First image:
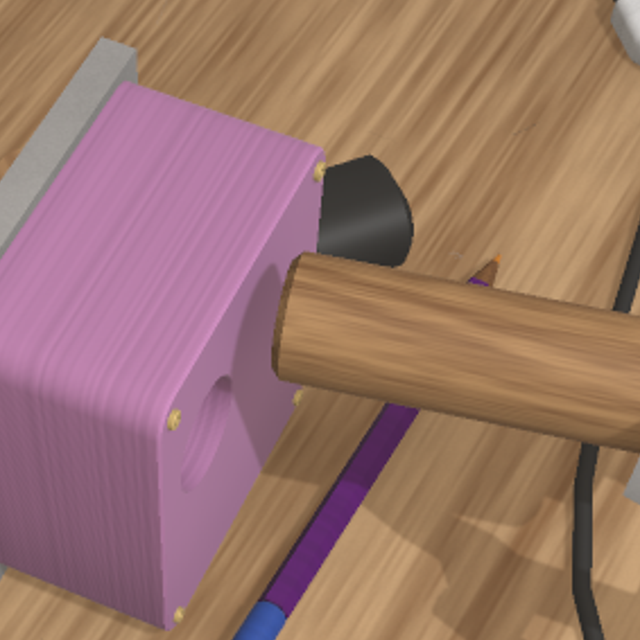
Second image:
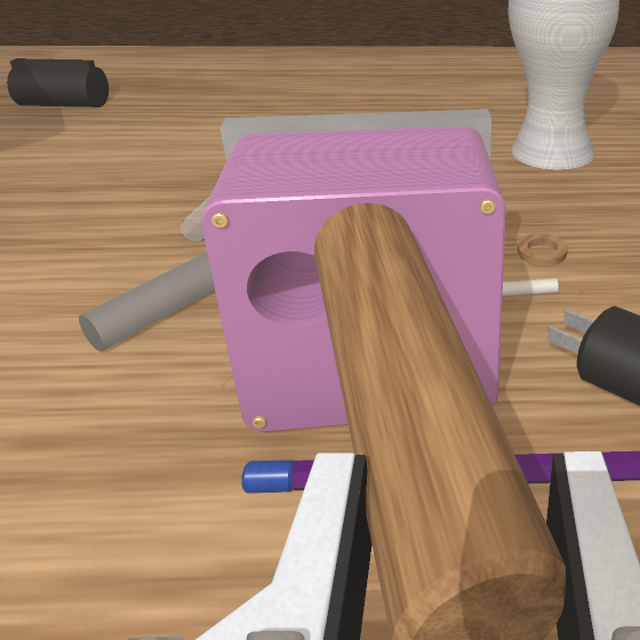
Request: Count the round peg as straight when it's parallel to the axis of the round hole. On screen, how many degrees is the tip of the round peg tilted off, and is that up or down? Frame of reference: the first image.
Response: 9°, down
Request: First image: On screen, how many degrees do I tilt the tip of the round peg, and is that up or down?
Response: 9°, up
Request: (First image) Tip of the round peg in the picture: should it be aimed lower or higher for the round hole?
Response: higher
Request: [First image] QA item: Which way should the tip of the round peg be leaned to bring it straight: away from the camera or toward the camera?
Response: The tip should be leaned 6° away from the camera.
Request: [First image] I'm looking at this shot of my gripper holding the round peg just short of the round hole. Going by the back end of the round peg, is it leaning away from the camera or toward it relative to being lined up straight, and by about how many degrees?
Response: Away from the camera, 6°
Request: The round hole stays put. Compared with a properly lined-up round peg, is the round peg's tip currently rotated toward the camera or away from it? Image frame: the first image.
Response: The tip is rotated 6° toward the camera.
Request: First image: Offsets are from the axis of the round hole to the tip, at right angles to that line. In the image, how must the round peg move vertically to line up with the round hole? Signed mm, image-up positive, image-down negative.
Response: -29.0 mm
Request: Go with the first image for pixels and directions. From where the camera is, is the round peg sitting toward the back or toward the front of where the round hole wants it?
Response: front
